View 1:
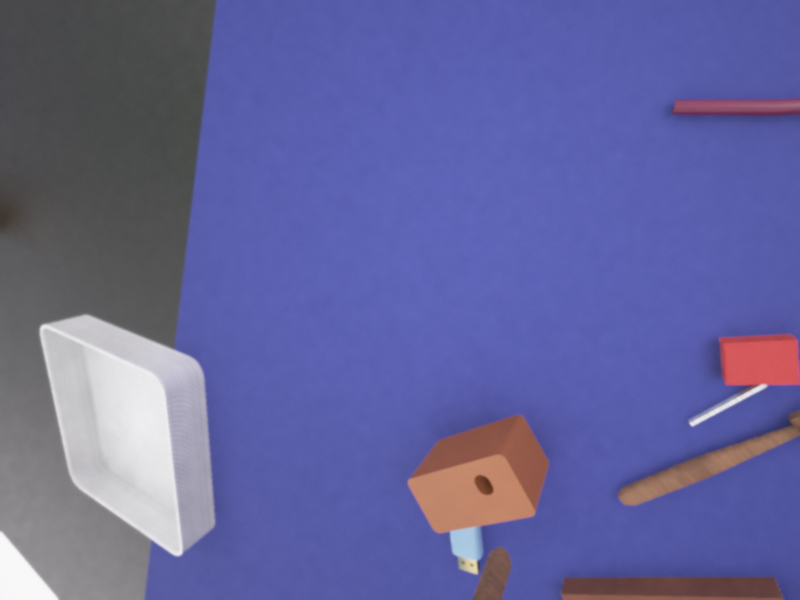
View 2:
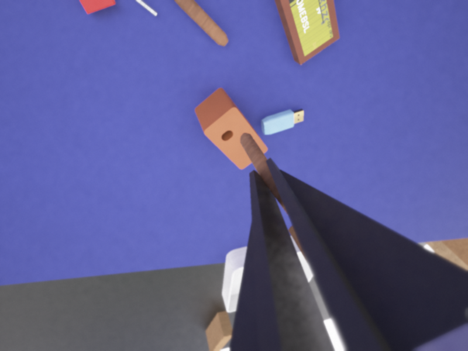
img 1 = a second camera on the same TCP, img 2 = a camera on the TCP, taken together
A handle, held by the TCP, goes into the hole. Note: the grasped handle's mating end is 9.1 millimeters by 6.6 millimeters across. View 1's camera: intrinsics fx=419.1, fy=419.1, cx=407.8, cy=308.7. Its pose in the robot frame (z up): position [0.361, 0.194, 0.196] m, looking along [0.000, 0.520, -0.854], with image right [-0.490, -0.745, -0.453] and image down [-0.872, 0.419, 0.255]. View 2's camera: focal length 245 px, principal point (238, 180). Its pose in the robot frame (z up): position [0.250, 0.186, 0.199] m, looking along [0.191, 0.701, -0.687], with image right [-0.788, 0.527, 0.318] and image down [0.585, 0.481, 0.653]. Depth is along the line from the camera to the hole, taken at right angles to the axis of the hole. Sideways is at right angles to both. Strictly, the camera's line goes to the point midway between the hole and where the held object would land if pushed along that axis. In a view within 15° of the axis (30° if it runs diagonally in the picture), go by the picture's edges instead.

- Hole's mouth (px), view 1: (483, 485)
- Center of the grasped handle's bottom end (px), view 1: (503, 552)
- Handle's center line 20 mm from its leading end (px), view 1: (487, 596)
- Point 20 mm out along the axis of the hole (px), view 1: (469, 514)
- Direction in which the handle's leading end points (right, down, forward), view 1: [0.45, -0.25, 0.85]
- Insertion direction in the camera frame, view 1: [0.45, -0.25, 0.85]
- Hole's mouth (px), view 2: (227, 135)
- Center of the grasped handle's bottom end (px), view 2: (243, 136)
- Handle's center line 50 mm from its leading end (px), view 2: (274, 185)
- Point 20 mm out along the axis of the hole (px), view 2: (234, 149)
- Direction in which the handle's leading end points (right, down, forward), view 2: [-0.32, -0.65, 0.69]
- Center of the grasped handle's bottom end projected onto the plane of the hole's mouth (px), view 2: (231, 116)
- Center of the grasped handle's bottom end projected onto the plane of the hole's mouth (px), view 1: (519, 504)

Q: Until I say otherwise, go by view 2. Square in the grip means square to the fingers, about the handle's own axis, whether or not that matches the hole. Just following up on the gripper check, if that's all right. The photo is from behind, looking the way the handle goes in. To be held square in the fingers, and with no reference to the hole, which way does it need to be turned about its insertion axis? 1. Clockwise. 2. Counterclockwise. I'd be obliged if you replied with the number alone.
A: 1

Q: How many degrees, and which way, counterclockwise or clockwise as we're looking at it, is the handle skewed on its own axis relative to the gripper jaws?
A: 16.2 degrees counterclockwise

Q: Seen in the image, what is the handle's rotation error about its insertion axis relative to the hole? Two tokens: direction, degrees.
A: anticlockwise 16.2

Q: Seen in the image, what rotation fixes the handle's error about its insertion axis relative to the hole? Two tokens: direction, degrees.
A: clockwise 16.2

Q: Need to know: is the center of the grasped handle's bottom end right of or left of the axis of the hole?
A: Right

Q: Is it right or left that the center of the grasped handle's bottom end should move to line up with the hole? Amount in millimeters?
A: Left, 10.3 mm

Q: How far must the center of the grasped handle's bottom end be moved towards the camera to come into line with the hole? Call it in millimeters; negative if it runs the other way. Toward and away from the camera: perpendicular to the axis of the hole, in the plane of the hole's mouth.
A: -13.6

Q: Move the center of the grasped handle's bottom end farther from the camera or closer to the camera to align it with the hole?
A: Farther
